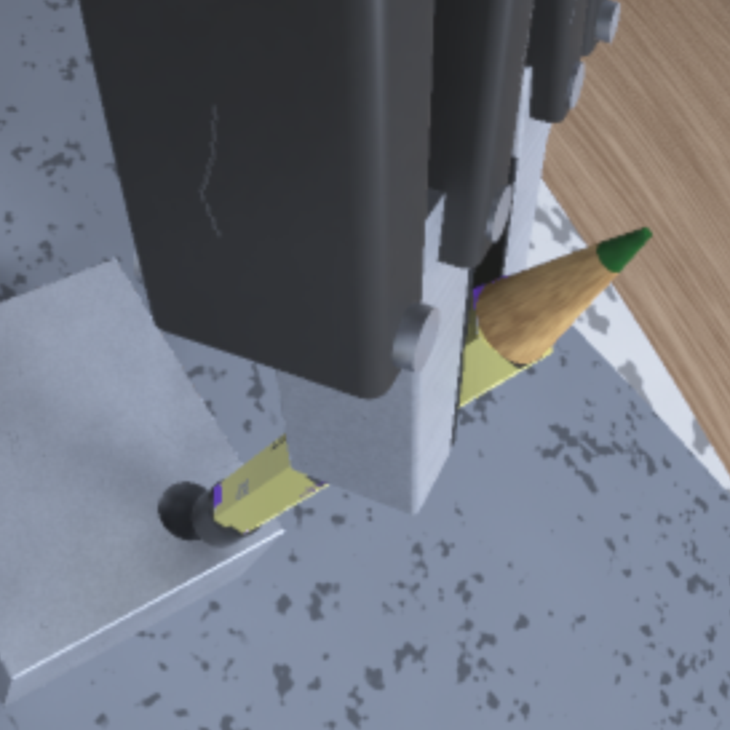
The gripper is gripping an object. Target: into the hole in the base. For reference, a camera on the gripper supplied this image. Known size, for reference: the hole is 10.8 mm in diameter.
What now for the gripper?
Tilt the object's rear end 4.4° left and 6.1° up in the image, pivoting on its lower end. Shift the object 4.3 mm left and 2.3 mm up in the image. Then push it straight in.
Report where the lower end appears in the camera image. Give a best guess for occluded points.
(217, 519)
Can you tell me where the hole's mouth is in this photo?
(188, 511)
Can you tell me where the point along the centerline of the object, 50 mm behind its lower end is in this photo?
(348, 431)
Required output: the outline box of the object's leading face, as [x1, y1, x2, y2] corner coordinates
[195, 496, 240, 543]
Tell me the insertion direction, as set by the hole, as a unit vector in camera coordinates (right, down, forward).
[-0.34, 0.35, 0.87]
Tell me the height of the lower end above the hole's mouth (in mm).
3.6 mm
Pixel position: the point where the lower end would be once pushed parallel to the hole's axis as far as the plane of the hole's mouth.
(212, 526)
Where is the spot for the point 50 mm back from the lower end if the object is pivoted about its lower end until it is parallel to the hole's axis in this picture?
(320, 387)
